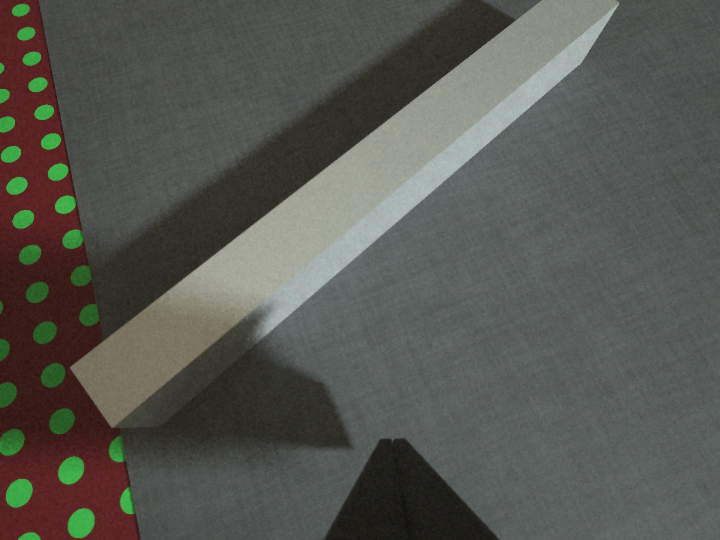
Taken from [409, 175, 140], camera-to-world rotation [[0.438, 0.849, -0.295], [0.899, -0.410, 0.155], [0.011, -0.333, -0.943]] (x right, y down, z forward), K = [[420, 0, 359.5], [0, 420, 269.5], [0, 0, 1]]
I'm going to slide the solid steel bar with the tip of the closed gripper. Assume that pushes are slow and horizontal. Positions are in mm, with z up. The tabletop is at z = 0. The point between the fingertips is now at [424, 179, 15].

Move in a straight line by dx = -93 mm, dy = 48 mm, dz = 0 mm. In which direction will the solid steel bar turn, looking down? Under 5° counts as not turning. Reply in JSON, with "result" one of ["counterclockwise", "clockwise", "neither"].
{"result": "neither"}

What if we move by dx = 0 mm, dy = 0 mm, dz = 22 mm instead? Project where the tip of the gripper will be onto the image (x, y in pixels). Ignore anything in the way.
[400, 472]

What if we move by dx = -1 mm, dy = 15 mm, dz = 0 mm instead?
[437, 432]

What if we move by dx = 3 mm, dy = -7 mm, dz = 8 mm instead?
[375, 492]

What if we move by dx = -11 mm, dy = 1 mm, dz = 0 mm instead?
[376, 422]

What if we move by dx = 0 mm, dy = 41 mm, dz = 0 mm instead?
[518, 394]
